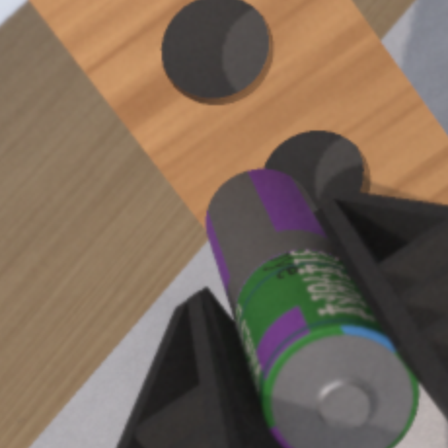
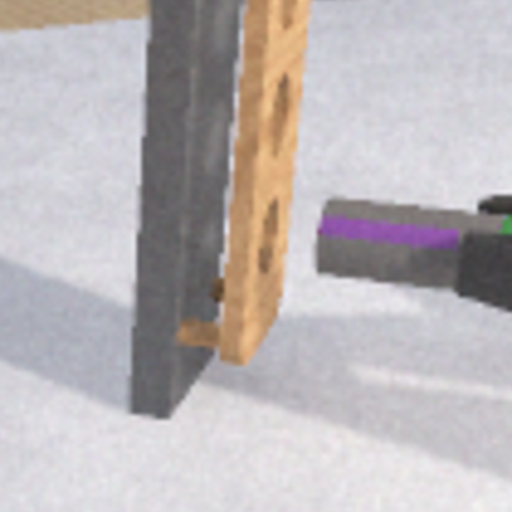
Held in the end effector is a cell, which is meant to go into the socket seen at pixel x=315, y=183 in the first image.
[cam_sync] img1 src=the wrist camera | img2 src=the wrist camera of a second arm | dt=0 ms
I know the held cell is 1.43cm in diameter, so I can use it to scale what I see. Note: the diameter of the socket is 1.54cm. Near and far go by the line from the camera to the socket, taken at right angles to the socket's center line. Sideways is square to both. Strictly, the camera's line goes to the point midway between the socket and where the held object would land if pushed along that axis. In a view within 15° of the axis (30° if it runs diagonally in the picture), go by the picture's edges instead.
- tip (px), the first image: (259, 220)
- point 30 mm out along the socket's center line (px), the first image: (366, 261)
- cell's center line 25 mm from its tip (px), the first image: (293, 294)
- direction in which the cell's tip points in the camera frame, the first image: [0.02, -0.23, 0.97]
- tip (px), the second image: (322, 235)
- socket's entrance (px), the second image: (269, 236)
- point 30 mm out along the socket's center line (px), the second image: (433, 255)
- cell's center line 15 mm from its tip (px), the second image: (407, 245)
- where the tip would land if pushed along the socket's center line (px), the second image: (260, 228)
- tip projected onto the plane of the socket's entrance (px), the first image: (247, 193)

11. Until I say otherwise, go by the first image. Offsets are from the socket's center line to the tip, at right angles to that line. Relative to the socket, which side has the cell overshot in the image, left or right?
Left

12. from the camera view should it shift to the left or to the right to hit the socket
to the right
